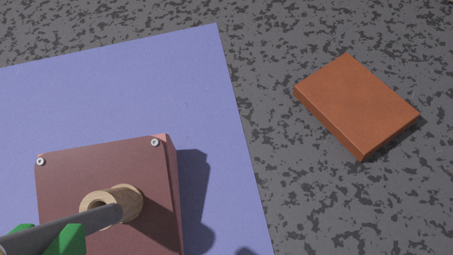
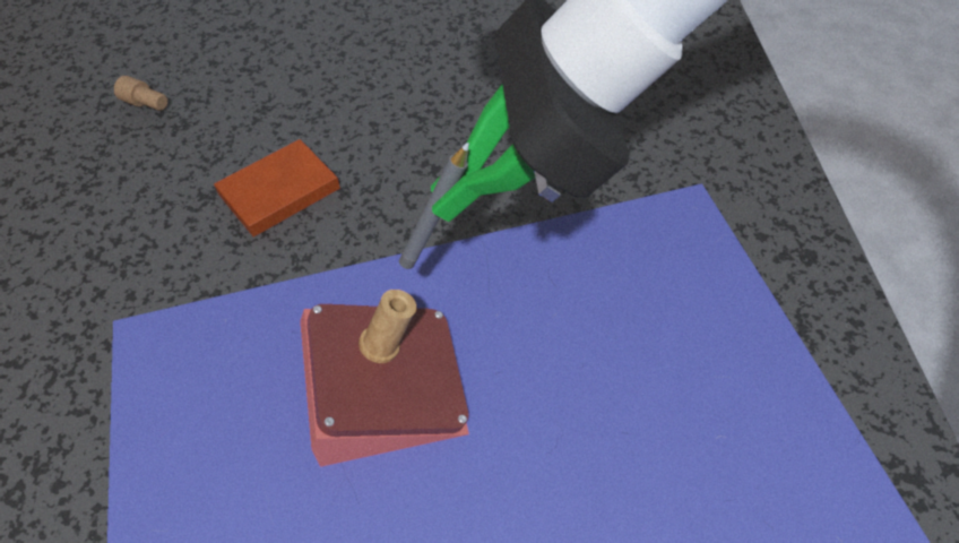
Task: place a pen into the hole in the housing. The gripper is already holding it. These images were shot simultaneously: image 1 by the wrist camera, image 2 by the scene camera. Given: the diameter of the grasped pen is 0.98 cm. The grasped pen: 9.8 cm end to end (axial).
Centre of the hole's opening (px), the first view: (98, 210)
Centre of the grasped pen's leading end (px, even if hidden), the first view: (114, 212)
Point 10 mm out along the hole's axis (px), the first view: (91, 212)
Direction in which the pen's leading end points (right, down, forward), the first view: [0.06, 0.09, 0.99]
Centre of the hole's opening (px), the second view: (398, 303)
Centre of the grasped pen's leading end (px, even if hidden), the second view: (406, 263)
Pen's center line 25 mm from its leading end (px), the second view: (420, 236)
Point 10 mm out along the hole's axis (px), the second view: (403, 293)
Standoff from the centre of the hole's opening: 19.1 mm
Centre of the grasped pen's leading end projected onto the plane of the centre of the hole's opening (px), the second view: (396, 283)
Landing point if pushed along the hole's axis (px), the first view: (126, 208)
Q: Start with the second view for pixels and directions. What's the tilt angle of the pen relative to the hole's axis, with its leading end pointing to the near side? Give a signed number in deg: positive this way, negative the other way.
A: -1
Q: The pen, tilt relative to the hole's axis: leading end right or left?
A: Left
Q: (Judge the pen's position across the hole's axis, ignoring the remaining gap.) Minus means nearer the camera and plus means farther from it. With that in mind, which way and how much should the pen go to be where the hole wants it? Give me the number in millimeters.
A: -13.9 mm
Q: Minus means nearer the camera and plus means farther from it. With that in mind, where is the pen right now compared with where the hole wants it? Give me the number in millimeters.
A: +13.9 mm
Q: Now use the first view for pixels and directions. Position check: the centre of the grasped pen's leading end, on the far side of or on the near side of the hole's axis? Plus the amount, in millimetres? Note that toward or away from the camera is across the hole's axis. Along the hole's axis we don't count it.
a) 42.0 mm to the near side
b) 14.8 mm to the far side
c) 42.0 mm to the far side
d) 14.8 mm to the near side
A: d
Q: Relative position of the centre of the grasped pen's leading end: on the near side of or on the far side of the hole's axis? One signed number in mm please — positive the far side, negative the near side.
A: -14.8
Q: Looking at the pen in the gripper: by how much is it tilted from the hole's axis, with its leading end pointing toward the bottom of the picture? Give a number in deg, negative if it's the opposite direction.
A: 0
